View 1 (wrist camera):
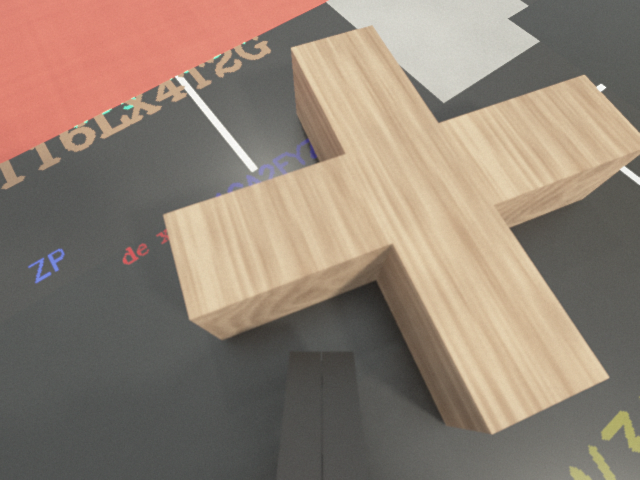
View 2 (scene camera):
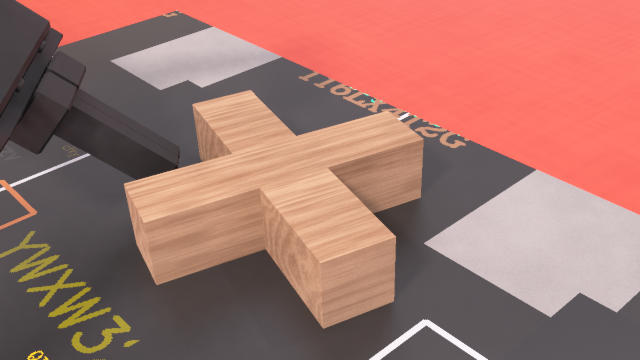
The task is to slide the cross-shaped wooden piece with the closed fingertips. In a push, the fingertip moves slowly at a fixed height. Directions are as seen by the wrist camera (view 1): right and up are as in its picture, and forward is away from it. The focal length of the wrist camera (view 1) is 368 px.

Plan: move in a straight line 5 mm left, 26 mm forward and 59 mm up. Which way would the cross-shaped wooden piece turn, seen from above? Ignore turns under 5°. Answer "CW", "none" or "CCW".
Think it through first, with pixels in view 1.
The push goes from (321, 370) to (303, 150).
In view 1, it goes mostly up.
The center of mass is at (405, 205).
The push's line passes left of the center of mass.
Pushing up, left of the center of mass, turns it clockwise.
Answer: CW

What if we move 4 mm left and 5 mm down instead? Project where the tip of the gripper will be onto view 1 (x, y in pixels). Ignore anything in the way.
(303, 393)

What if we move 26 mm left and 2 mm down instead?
(213, 377)

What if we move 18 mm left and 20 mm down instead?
(245, 455)

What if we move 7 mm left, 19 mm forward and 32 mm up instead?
(296, 235)
